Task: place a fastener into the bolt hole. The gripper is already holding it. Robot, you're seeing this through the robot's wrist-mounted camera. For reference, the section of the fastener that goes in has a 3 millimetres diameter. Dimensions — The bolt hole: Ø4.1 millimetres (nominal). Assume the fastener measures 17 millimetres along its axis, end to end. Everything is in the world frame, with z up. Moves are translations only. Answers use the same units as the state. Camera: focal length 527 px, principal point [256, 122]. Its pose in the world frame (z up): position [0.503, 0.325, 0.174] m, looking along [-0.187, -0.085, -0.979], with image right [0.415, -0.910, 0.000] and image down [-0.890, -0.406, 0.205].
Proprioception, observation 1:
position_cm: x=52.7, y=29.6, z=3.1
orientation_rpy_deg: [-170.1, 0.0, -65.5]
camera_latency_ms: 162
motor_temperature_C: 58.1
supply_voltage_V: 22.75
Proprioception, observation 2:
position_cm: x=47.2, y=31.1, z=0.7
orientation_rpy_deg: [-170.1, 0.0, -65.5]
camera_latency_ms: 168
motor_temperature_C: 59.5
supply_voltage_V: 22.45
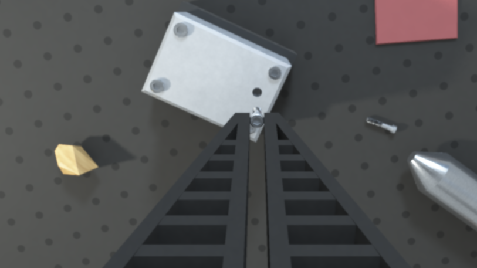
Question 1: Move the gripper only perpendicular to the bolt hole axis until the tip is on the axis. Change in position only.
x=0.0, y=0.0, z=0.0
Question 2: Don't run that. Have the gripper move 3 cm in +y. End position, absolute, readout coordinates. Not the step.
x=47.2, y=34.1, z=0.7
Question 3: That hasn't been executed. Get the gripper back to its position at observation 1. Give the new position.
x=52.7, y=29.6, z=3.1
